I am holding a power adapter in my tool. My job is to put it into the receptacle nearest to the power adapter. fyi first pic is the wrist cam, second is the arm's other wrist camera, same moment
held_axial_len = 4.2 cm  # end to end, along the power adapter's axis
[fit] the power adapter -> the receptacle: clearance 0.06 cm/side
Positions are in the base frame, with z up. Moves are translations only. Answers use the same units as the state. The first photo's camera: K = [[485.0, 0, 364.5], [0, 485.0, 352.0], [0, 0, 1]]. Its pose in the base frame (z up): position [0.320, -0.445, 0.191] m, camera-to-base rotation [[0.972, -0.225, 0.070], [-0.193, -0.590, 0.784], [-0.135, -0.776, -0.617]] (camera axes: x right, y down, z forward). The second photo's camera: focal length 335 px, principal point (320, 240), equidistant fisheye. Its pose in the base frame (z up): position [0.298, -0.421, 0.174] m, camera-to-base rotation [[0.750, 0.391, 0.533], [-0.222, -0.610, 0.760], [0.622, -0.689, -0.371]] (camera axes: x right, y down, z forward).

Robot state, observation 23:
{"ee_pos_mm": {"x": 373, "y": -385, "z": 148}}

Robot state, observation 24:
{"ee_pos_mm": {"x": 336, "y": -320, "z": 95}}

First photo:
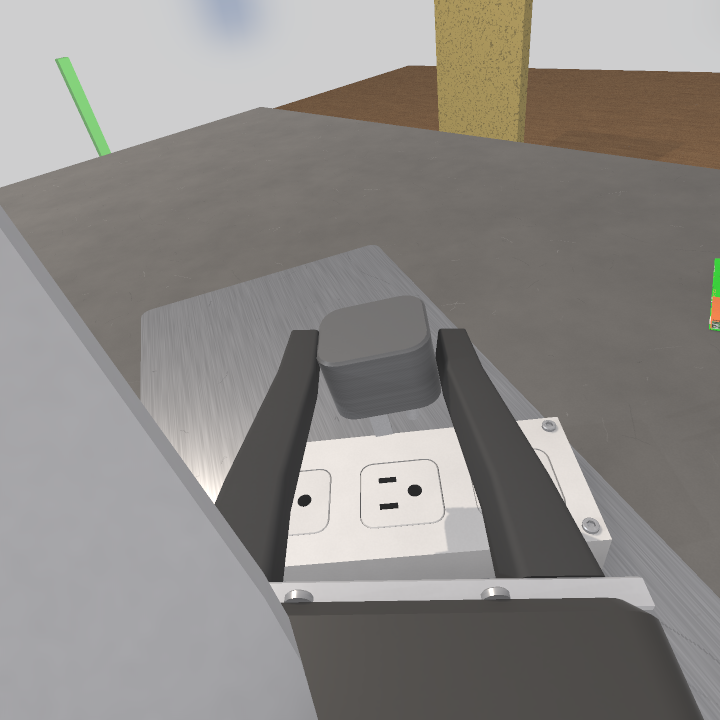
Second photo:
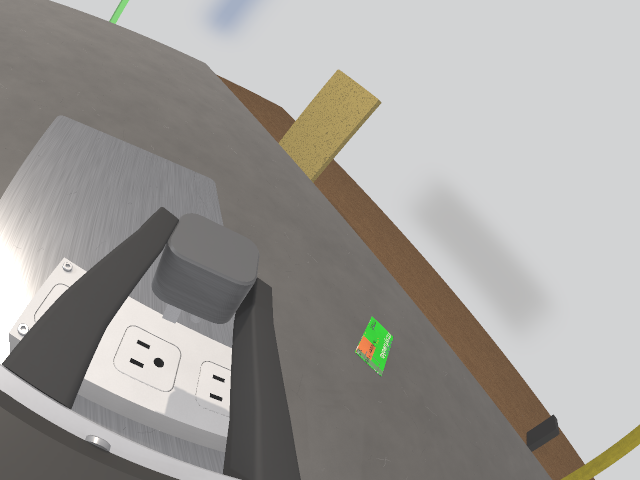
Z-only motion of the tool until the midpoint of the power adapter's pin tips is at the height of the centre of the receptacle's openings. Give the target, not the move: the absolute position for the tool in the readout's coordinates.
{"x": 336, "y": -320, "z": 54}

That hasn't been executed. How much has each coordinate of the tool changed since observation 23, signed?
{"x": -37, "y": 65, "z": -53}
